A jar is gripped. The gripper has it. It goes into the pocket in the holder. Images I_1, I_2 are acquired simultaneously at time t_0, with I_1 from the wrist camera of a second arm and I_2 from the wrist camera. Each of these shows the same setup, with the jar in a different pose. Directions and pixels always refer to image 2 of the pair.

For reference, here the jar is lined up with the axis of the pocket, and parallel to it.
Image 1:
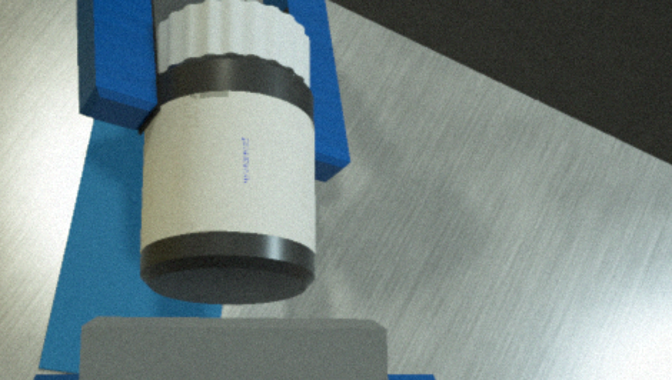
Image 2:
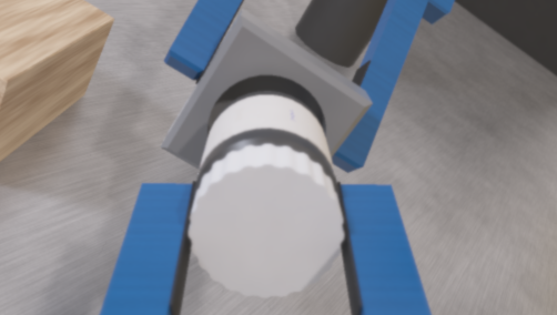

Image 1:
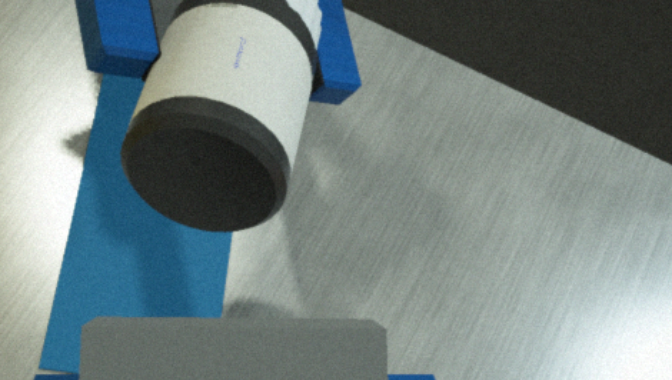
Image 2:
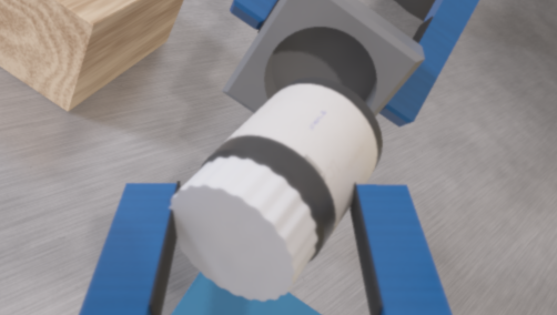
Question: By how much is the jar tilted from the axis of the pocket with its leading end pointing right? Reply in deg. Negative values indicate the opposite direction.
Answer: 17.6
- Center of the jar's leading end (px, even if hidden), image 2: (326, 130)
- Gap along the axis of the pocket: 35 mm

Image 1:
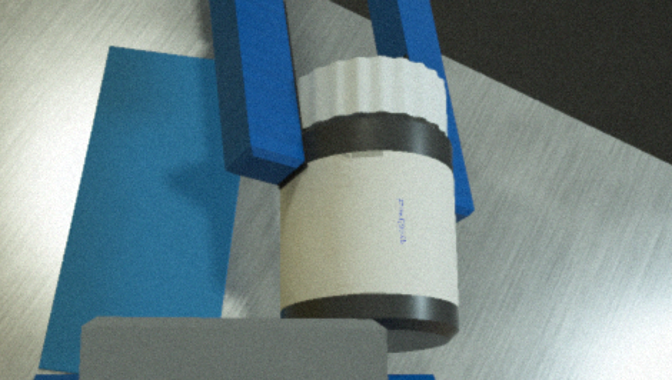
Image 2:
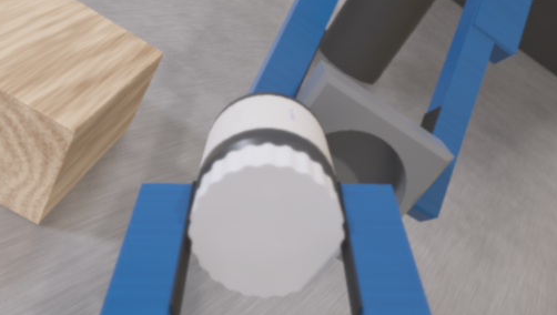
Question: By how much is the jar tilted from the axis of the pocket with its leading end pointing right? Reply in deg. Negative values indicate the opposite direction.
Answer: -0.1
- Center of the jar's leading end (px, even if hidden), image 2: (266, 146)
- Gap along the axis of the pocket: 0 mm

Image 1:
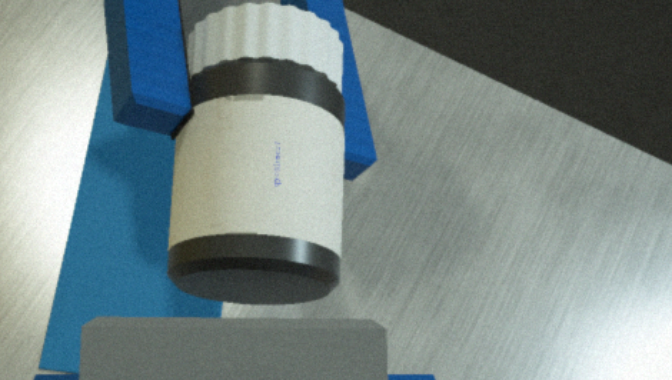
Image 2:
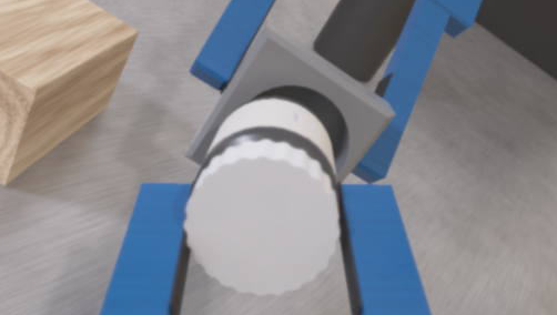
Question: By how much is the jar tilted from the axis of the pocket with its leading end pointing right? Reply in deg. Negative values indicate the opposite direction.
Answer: 1.7
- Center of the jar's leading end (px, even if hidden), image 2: (273, 151)
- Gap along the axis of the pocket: 12 mm

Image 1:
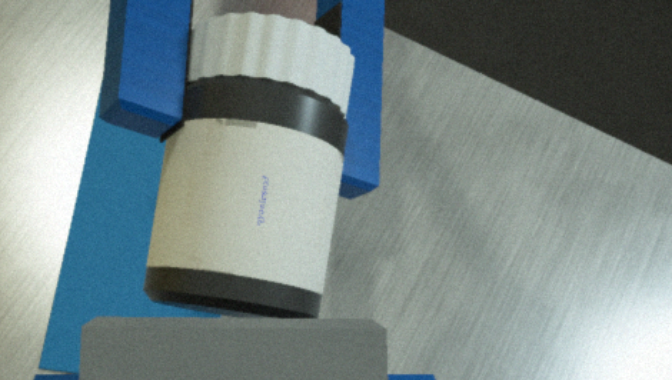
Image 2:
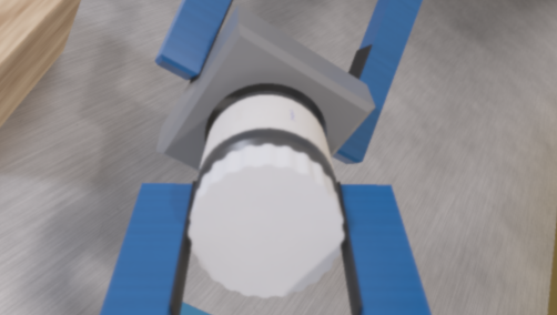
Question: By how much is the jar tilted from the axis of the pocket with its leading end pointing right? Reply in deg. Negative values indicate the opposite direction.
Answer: 1.5
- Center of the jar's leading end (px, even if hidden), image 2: (266, 145)
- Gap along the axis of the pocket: 6 mm

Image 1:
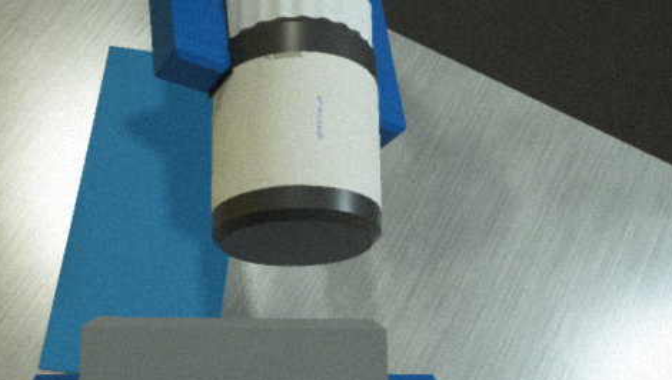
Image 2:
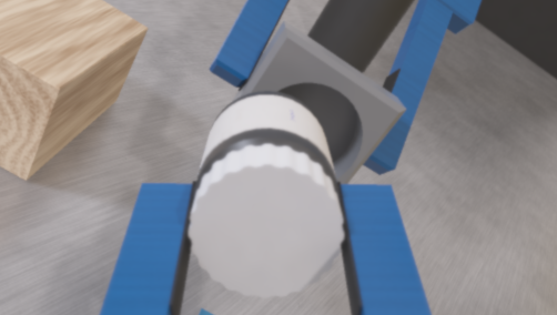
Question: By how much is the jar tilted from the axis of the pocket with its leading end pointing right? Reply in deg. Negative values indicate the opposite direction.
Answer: 0.0
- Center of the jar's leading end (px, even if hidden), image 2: (266, 145)
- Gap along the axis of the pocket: 22 mm
